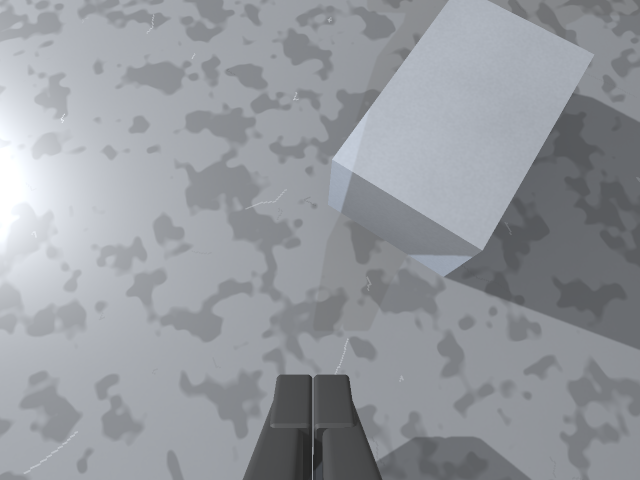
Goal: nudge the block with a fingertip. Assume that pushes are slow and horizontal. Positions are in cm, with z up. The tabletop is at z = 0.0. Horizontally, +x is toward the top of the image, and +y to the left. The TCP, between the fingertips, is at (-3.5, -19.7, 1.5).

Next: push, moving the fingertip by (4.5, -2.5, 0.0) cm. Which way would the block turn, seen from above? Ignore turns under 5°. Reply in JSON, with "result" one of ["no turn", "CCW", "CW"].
{"result": "no turn"}
